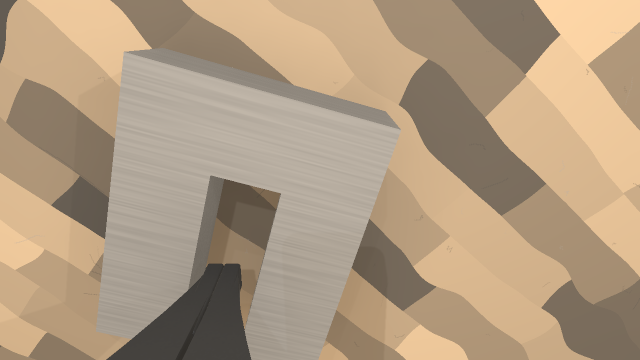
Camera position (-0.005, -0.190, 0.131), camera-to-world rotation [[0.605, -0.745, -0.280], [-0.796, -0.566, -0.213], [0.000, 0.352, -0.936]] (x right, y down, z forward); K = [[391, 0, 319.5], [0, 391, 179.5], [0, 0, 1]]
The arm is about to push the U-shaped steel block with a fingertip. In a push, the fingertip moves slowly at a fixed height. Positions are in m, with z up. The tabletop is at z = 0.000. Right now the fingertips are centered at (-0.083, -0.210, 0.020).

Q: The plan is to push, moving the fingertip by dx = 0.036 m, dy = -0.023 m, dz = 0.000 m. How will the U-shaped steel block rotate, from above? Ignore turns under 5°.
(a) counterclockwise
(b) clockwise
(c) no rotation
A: a
